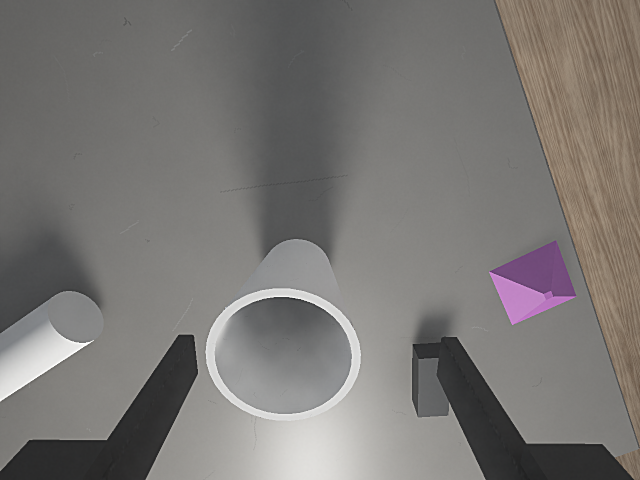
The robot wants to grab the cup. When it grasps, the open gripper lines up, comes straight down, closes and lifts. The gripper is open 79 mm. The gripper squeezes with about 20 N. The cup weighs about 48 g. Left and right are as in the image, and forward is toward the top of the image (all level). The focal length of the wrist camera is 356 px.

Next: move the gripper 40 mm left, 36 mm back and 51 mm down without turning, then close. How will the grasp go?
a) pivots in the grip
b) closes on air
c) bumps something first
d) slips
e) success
c
